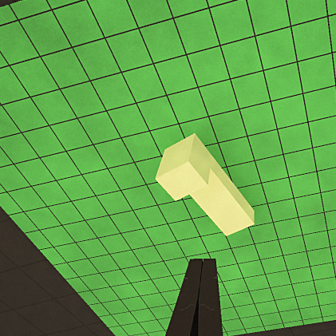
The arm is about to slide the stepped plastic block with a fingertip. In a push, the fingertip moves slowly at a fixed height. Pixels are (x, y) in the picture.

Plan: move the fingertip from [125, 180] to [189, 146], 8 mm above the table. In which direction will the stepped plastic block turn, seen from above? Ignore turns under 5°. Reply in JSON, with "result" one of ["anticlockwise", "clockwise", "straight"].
{"result": "clockwise"}
